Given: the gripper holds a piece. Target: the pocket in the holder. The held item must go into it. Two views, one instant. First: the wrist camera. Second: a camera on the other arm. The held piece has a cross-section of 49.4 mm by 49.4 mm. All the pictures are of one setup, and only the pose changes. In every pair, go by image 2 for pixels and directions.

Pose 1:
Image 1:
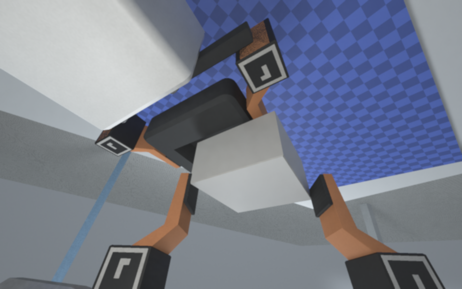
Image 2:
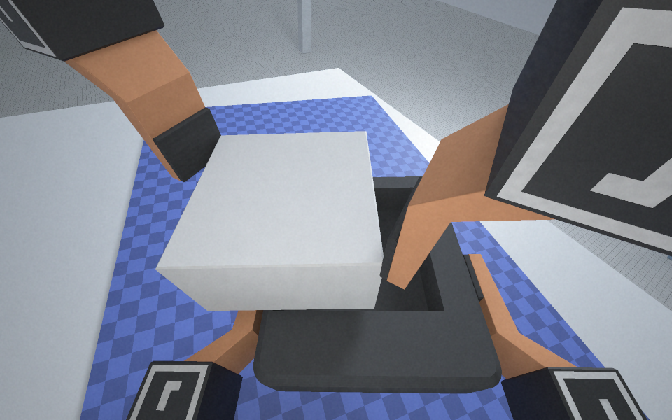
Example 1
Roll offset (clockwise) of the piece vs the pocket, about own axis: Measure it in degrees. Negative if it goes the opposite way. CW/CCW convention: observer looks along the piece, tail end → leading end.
-1

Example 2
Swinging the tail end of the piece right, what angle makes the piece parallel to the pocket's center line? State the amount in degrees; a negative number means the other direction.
0

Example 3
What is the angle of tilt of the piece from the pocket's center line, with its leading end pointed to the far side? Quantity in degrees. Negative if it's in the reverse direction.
0

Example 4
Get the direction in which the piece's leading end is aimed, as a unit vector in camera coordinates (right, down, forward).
[0.03, 0.64, 0.77]

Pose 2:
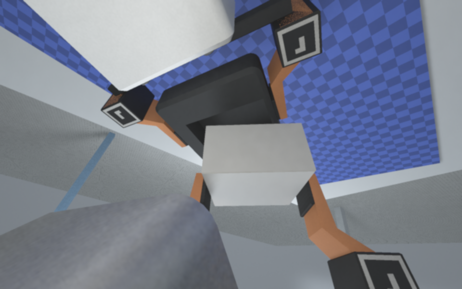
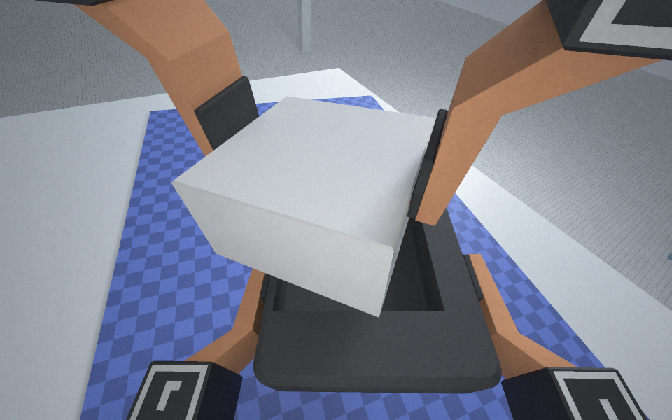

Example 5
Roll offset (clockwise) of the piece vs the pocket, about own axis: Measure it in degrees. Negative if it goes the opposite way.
+22

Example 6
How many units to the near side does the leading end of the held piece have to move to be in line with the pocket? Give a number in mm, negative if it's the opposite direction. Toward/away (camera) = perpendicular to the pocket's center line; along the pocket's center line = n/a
0

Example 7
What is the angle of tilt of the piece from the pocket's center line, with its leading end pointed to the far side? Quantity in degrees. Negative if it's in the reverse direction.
-5

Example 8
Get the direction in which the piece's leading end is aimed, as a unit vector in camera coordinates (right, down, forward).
[0.03, 0.70, 0.71]

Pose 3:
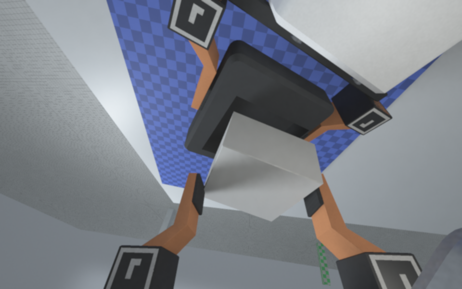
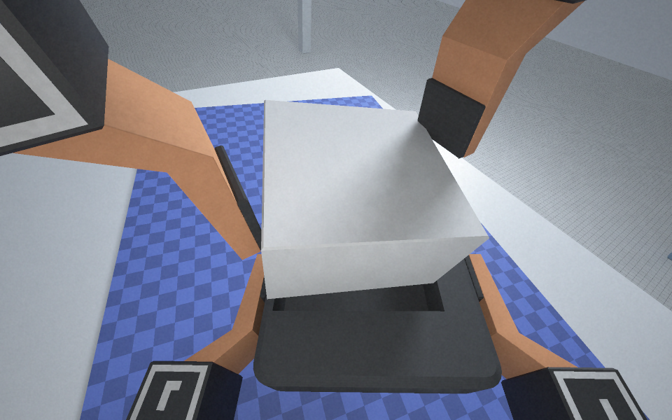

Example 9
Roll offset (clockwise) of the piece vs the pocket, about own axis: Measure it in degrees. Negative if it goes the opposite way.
-10

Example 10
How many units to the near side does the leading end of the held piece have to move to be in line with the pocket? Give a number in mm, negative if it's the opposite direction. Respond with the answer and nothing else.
+1

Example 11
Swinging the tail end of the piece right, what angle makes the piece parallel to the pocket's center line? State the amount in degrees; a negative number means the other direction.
-12

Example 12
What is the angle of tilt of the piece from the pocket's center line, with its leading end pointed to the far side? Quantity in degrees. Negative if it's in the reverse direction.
+2

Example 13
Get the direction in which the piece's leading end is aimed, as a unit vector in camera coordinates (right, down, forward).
[-0.17, 0.60, 0.78]

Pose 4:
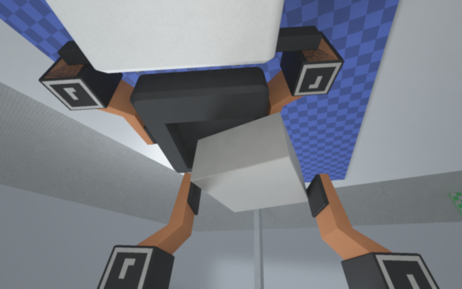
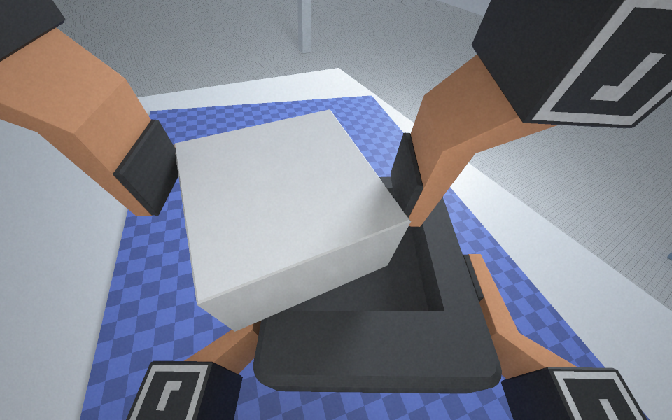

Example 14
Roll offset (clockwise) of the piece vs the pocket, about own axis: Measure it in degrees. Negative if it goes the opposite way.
-25

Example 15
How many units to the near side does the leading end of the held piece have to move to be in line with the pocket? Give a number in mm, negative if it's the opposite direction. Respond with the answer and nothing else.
+3

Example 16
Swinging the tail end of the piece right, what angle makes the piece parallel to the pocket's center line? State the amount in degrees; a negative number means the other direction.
-4

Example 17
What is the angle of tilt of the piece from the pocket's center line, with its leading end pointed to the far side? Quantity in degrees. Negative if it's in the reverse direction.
+5

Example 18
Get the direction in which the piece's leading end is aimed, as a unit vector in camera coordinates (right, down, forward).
[-0.05, 0.58, 0.81]
